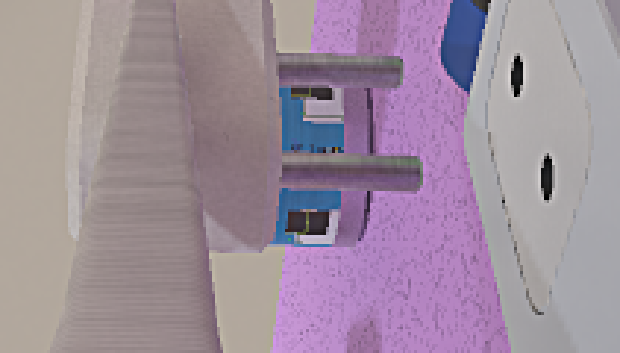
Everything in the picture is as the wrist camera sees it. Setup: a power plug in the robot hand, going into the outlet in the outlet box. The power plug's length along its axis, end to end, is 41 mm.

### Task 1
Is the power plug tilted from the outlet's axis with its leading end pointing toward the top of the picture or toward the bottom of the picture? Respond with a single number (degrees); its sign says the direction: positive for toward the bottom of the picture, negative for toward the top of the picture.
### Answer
0.0
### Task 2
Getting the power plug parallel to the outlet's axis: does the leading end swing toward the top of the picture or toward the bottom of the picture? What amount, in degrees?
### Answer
0.0°
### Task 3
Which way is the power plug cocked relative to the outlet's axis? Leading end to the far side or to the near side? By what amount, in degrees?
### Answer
0.0°
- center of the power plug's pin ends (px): (410, 121)
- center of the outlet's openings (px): (531, 124)
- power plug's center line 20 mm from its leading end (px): (248, 116)
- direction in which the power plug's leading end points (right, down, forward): [1.00, 0.03, -0.02]
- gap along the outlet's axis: 15 mm
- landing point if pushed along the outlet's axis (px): (531, 124)
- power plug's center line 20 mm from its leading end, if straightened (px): (248, 116)
